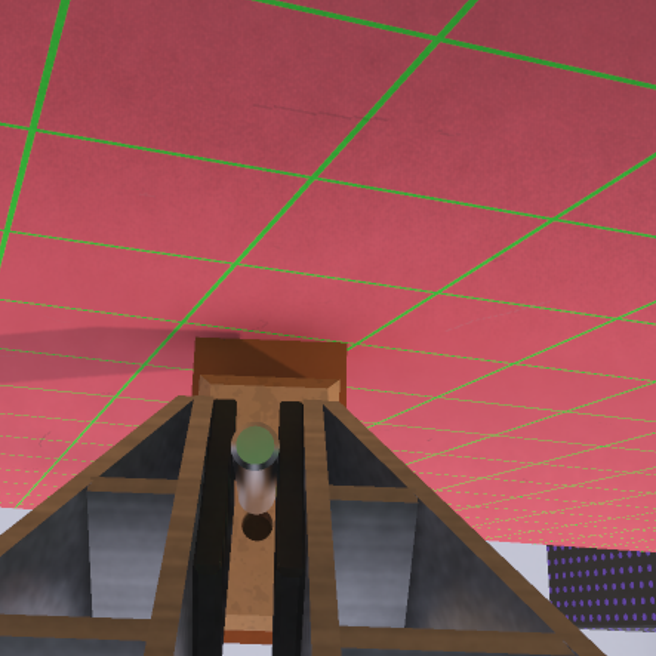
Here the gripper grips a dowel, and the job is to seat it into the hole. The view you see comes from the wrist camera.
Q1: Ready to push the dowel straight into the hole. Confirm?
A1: Yes. It's lined up and straight, so push it straight in.
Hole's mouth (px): (257,524)
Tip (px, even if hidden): (256,496)
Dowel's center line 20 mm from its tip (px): (255,469)
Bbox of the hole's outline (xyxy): [241, 508, 272, 541]
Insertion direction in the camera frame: [-0.02, 0.37, 0.93]
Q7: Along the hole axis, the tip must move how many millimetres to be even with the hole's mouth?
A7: Unclear when looking along the axis: probably 29 to 46 mm. A side view would settle it.
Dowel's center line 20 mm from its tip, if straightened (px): (255,469)
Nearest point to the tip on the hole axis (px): (256,495)
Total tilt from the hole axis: 0°
